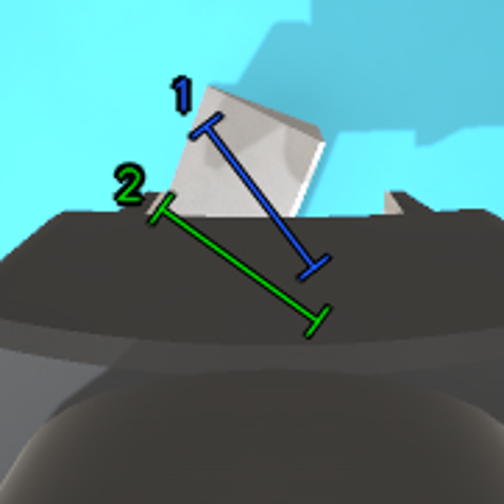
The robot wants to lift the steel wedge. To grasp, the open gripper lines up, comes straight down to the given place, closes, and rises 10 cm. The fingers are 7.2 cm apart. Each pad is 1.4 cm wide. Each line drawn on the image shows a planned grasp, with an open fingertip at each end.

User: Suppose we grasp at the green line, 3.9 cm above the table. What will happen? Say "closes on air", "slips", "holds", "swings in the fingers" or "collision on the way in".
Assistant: closes on air
